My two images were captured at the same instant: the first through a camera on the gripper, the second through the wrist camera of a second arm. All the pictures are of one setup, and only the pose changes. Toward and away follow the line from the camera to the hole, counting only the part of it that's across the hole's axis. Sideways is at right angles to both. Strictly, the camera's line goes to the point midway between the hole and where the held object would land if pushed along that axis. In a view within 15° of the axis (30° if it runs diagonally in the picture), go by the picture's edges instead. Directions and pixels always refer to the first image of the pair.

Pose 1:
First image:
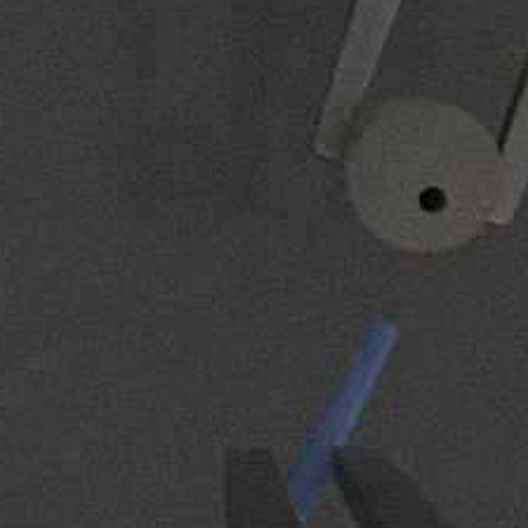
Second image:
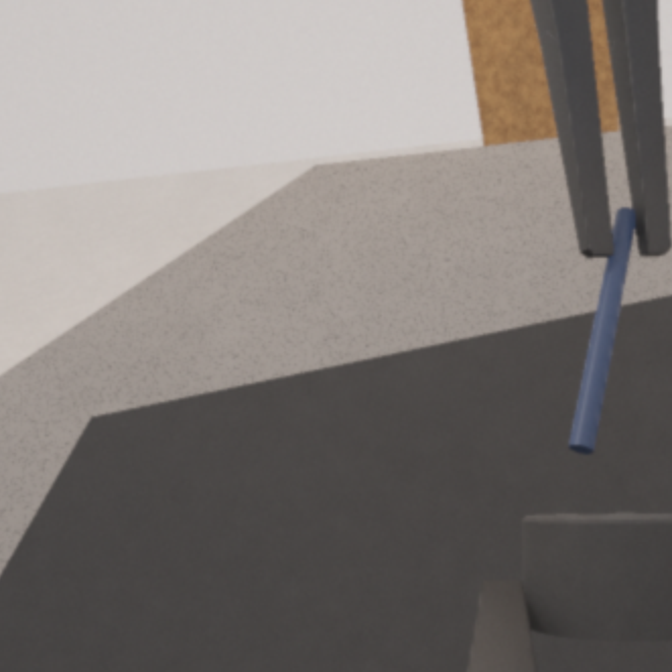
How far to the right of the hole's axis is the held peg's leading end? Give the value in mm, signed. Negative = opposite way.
-11.3

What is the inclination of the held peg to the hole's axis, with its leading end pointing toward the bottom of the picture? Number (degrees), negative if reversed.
-9

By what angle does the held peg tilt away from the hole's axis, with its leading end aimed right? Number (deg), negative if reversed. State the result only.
19

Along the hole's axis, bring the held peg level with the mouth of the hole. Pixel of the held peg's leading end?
[374, 314]

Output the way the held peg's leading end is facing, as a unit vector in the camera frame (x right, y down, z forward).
[0.43, -0.22, 0.88]

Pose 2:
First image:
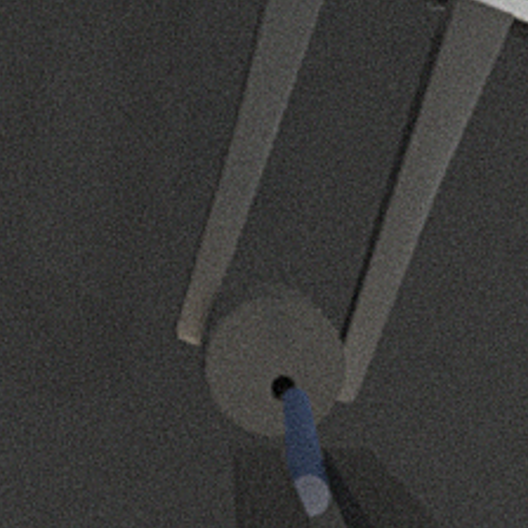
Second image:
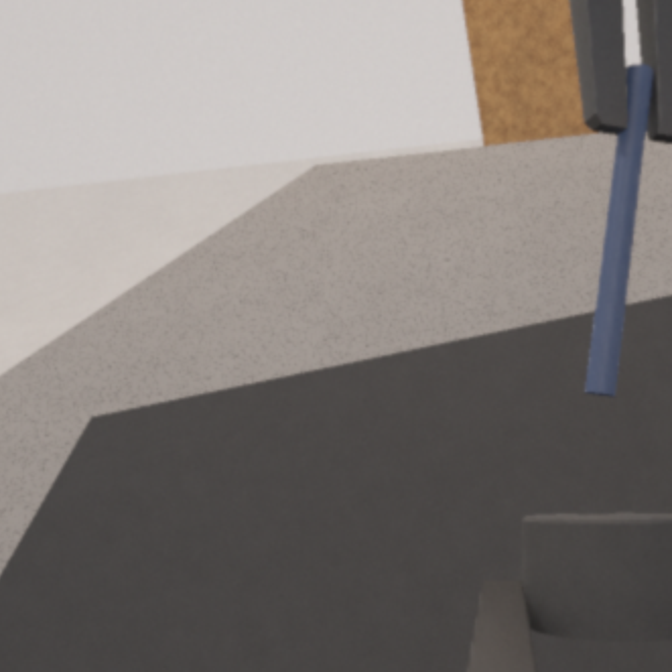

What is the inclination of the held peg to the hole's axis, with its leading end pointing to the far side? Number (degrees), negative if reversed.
9

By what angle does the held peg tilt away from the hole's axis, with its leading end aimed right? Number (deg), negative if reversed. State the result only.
4

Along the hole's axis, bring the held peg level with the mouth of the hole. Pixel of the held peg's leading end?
[280, 372]

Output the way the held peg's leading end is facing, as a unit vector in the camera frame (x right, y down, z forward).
[0.12, 0.09, 0.99]

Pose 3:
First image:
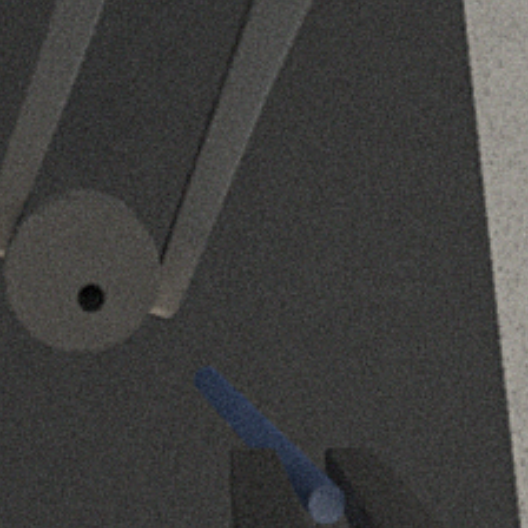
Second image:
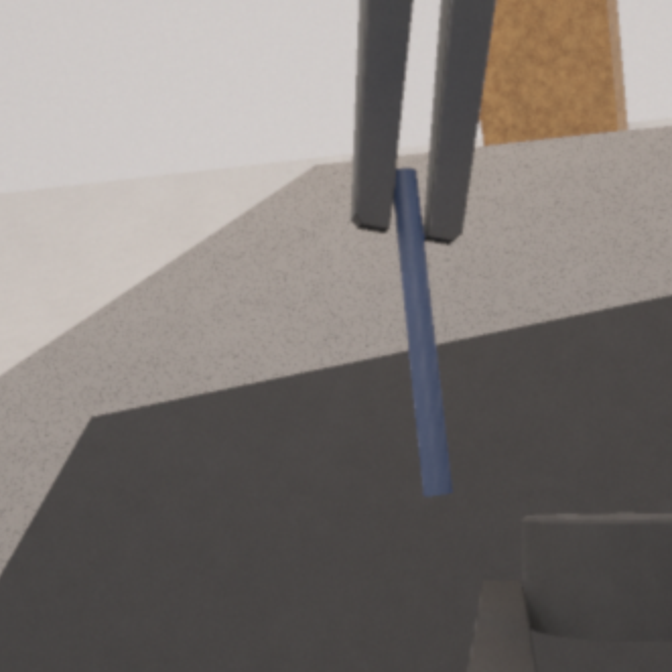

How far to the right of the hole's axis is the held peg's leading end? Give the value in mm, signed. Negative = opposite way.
22.8

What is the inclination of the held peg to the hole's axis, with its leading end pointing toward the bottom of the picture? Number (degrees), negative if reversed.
0

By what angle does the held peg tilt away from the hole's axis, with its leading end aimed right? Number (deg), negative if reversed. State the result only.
-7

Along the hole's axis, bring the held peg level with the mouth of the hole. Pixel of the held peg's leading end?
[203, 374]

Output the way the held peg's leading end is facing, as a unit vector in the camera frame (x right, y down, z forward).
[-0.21, 0.00, 0.98]
